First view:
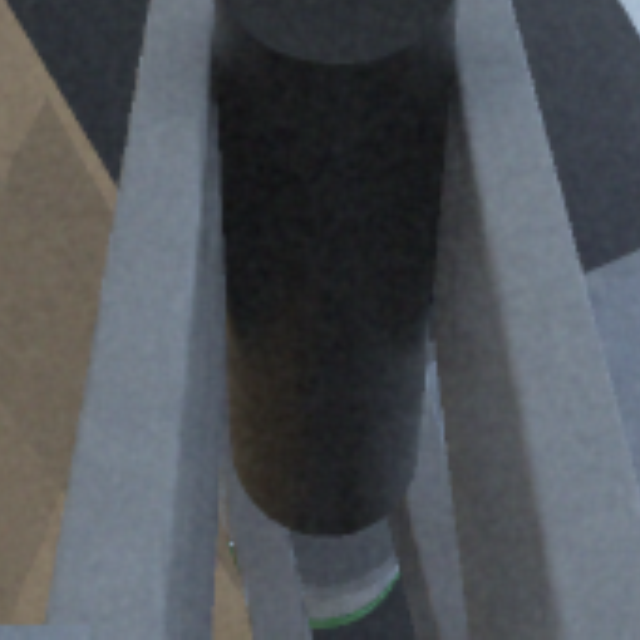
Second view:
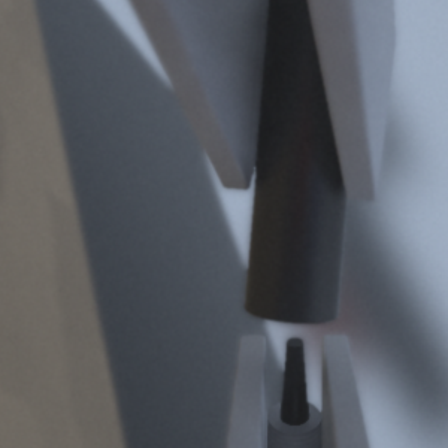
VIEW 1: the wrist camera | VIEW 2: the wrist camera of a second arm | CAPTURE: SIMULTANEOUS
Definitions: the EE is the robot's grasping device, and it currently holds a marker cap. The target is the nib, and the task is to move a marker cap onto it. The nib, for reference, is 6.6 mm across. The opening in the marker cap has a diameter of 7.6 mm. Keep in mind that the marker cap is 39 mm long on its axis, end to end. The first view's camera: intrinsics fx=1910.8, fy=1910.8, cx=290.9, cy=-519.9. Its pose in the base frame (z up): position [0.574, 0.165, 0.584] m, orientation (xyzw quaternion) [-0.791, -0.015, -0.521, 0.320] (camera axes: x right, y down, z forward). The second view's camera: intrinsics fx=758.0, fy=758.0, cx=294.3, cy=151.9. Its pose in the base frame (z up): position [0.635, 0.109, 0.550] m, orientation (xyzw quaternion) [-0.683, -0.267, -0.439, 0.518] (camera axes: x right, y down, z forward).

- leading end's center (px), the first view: (324, 441)
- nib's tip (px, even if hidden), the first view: (325, 420)
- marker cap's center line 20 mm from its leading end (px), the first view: (329, 228)
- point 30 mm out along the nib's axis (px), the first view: (331, 322)
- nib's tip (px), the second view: (294, 341)
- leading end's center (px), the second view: (291, 314)
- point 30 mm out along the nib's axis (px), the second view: (295, 64)
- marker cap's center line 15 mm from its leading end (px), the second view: (303, 169)
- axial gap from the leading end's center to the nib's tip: 4.2 mm
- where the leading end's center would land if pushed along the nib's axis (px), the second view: (291, 349)
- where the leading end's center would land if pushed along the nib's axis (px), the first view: (324, 450)

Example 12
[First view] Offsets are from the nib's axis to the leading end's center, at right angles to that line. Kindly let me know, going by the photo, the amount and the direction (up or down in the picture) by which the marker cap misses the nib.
Down, 1.5 mm

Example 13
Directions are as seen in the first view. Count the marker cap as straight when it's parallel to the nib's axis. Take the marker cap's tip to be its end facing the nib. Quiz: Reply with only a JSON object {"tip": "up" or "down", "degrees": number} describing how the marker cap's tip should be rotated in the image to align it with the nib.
{"tip": "up", "degrees": 19}

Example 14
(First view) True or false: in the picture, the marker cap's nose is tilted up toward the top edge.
False

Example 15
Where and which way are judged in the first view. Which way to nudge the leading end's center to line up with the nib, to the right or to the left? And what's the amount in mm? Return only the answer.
0.1 mm right
